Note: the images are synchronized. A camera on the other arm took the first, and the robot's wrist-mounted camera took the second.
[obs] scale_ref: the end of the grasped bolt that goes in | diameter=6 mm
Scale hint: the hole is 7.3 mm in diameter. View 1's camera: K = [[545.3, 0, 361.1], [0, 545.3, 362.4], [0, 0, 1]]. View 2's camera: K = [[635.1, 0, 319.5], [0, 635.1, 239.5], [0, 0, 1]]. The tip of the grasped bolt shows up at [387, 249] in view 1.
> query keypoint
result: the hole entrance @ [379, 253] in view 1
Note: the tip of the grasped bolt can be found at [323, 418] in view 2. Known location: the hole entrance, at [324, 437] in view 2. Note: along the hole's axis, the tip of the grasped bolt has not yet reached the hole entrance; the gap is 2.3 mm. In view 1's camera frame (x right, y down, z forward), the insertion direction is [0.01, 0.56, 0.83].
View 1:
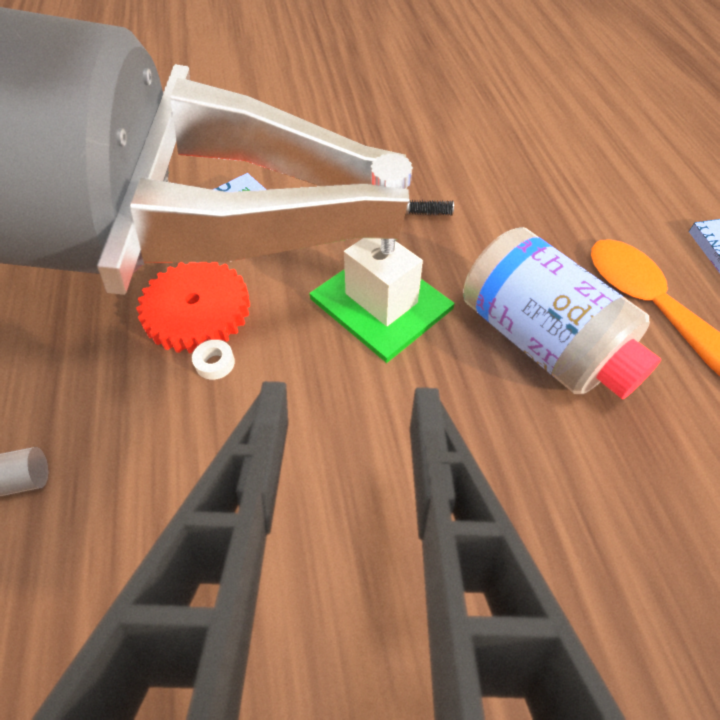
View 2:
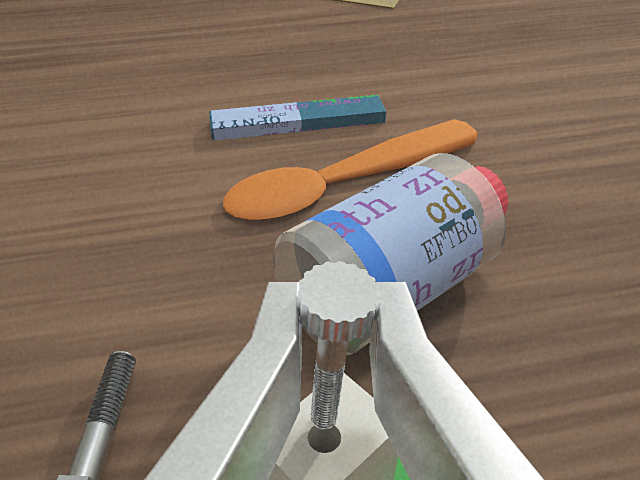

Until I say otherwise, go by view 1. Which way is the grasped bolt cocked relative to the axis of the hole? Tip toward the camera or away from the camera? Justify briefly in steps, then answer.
If it were straight, the grasped bolt would be seen about 46° from end-on
It's seen about 43° from end-on
Its back end leans 46 - 43 = 3° toward the camera, so its tip points away from the camera
=> away
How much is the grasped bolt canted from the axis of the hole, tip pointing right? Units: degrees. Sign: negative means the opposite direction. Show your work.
Tip at [387, 249]
30 mm back along its center line: [390, 193]
If it were straight, that would be at [390, 189]
The difference has a component of 0.1 px right
At about 2.72 px/mm, that's 0.1 / 2.72 = 0.0 mm
Its back end leans asin(0.0 / 30) = 0° that way
=> 0
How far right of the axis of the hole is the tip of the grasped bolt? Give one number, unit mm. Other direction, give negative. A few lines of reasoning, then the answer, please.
Tip at [387, 249], hole at [379, 253]
Gap along the axis ≈ 2.3 mm
Pushed straight in, it lands at [387, 253]
Its miss has a component of 8.0 px right
Scale that way ≈ 2.4 px/mm
Offset = 8.0 / 2.4 = 3.3 mm
=> 3.3
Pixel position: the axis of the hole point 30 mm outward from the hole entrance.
[381, 195]
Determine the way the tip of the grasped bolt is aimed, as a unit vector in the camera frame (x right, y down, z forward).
[0.01, 0.51, 0.86]
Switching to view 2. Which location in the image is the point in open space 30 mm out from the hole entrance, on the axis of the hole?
[325, 353]
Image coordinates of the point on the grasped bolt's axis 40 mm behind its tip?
[338, 296]
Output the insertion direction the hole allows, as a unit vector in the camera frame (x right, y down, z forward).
[0.00, 0.73, 0.68]
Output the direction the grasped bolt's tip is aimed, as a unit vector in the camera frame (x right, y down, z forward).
[-0.06, 0.73, 0.68]
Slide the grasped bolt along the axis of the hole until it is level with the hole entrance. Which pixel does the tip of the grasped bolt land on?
[323, 423]
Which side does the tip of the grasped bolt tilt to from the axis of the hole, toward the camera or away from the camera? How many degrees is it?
0°
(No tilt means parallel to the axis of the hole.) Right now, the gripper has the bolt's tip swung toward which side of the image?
Left
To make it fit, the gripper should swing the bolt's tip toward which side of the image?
Right
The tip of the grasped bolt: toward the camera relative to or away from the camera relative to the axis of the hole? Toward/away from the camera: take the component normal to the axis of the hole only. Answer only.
away
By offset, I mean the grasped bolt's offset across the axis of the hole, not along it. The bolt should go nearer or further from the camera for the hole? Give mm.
Nearer, 3.3 mm.
